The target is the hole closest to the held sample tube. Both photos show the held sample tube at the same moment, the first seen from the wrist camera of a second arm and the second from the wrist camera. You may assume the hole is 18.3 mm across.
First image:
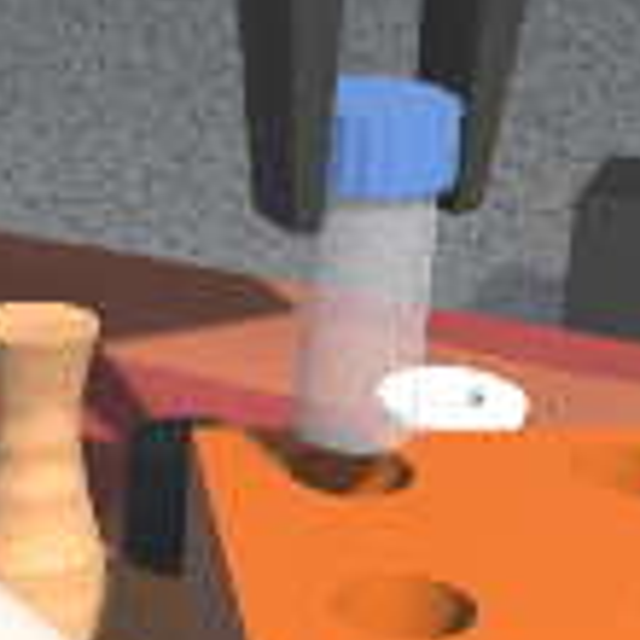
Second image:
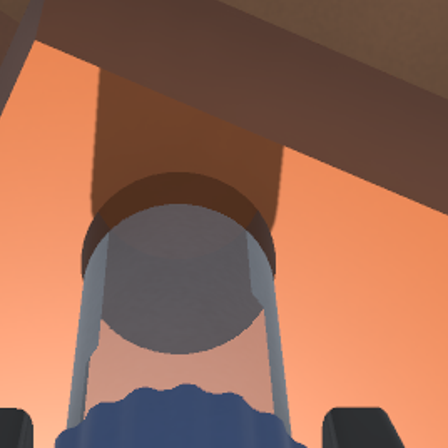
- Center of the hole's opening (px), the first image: (350, 469)
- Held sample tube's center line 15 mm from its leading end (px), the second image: (178, 368)
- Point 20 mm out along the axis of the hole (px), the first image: (361, 337)
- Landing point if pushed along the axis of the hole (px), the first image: (350, 469)
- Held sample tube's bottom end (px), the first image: (353, 434)

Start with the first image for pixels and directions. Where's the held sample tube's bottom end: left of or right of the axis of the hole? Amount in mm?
0.0 mm

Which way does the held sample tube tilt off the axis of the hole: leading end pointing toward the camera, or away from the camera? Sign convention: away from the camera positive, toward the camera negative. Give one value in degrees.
0
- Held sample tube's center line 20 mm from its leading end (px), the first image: (363, 300)
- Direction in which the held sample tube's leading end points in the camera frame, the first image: [-0.05, 0.93, 0.37]
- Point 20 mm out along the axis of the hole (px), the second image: (179, 365)
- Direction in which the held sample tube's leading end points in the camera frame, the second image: [0.01, -0.20, 0.98]

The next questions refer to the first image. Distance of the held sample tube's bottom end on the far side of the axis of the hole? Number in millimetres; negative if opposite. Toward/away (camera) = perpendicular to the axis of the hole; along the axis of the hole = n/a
0.0

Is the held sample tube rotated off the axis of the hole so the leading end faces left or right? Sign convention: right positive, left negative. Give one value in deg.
0

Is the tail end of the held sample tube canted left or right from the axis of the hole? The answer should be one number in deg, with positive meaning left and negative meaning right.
0
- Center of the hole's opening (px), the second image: (178, 264)
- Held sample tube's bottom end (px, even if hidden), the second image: (178, 289)
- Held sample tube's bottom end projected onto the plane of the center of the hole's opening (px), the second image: (178, 264)
